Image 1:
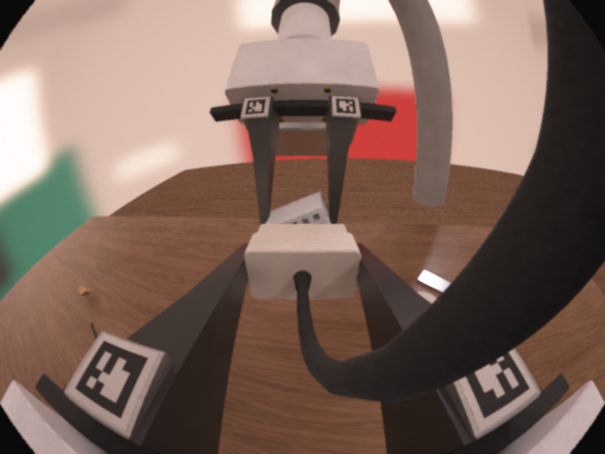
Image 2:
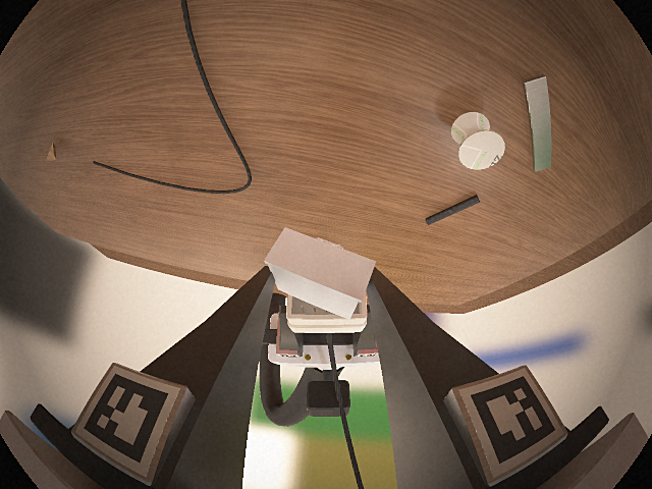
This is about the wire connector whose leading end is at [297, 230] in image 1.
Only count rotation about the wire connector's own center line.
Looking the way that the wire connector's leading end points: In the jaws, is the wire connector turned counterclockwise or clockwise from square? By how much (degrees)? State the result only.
23.4° clockwise
